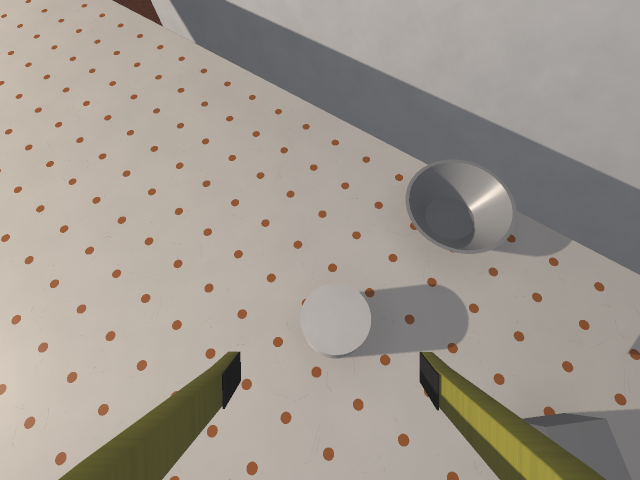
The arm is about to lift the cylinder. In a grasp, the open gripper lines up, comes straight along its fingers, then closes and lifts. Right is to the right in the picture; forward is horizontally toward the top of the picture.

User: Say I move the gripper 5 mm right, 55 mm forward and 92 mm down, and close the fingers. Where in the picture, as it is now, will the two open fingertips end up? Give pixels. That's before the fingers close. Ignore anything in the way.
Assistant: (280, 299) and (388, 299)

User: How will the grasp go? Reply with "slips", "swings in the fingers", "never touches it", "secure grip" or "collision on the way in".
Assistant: secure grip

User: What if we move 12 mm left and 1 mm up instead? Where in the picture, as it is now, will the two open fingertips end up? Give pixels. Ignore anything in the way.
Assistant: (217, 366) and (395, 366)

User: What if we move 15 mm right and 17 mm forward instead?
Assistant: (272, 331) and (444, 331)

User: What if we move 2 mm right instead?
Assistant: (245, 366) and (424, 366)

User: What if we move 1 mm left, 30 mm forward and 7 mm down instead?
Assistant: (248, 310) and (408, 309)

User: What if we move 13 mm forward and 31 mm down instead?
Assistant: (255, 345) and (403, 345)

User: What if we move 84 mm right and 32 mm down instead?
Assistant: (396, 368) and (551, 369)

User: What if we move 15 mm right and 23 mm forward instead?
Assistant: (272, 320) and (442, 320)
